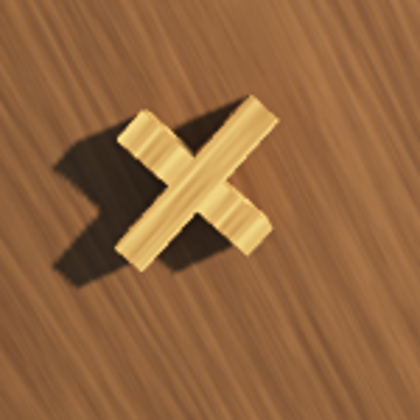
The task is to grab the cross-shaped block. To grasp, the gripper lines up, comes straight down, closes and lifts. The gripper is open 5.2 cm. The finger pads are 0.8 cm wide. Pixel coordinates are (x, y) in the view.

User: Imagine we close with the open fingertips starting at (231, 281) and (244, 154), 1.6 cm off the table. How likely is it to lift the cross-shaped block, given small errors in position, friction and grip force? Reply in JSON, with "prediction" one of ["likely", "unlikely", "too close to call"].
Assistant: {"prediction": "unlikely"}
